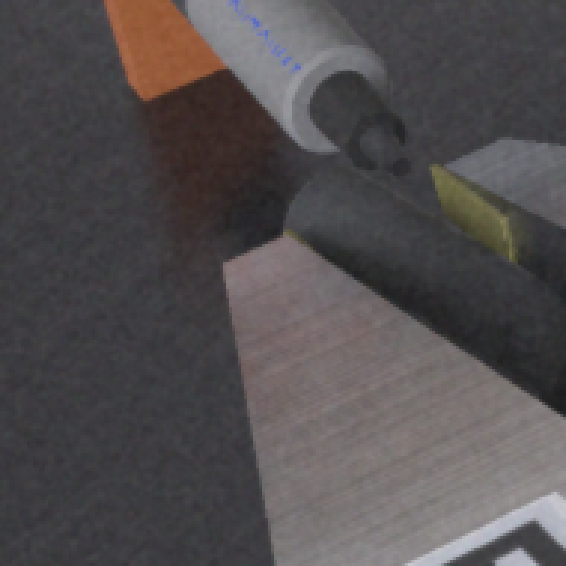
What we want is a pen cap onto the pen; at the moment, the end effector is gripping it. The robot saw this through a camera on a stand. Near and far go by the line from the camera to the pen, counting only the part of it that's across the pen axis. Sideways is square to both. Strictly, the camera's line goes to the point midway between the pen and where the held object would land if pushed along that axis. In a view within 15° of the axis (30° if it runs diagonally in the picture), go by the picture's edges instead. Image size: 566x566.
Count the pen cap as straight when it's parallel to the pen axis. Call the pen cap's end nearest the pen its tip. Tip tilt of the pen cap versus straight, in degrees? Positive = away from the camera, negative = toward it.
-11°
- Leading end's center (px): [324, 216]
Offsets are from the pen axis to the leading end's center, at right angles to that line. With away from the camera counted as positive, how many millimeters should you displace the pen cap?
6 mm
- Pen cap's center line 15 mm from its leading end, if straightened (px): [396, 300]
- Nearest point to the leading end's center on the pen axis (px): [426, 193]
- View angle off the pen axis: 39°
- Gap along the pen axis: 5 mm
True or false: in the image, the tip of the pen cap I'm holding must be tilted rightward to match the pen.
True
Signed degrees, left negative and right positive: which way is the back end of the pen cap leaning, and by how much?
+13°
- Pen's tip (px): [401, 167]
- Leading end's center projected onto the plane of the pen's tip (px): [301, 189]
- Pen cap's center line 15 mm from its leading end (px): [438, 287]
